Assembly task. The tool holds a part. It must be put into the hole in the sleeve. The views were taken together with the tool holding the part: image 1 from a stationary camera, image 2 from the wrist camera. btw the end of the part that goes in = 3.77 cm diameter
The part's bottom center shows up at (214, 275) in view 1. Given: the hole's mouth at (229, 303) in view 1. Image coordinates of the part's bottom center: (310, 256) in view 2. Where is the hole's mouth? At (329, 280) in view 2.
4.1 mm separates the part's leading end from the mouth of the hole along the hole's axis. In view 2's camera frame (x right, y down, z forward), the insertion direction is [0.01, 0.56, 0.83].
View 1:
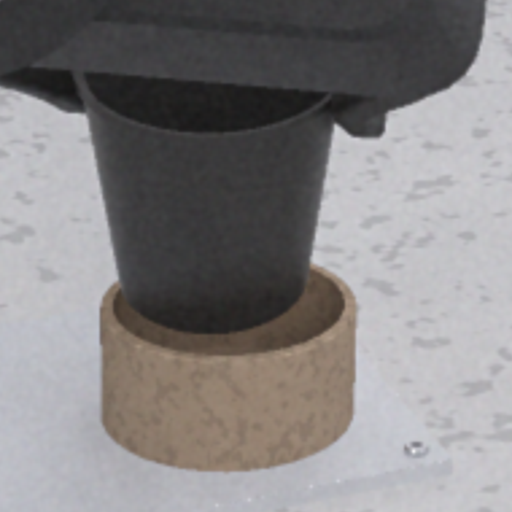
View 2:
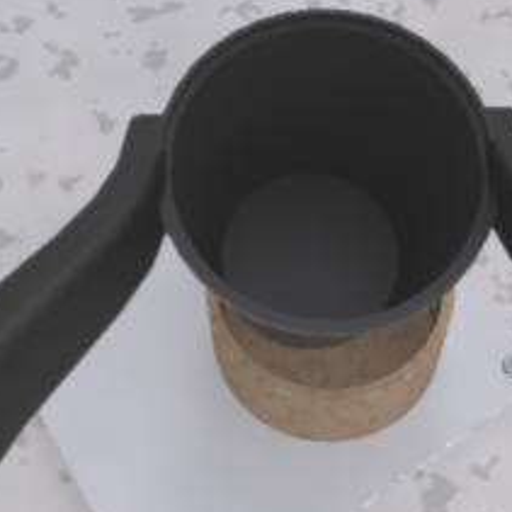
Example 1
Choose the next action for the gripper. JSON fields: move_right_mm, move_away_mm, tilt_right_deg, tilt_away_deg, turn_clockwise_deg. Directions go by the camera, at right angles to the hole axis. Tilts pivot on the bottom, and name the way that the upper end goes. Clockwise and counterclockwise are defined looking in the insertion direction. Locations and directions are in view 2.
{"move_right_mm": 4.2, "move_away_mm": -3.1, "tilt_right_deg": -3, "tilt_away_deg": 12, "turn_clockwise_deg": 0}
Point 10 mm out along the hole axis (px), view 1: (229, 257)
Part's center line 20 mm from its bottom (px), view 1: (213, 195)
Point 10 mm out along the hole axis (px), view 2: (331, 257)
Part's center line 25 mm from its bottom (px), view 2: (317, 218)
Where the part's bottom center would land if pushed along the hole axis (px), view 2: (309, 266)
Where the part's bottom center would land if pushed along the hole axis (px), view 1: (213, 294)
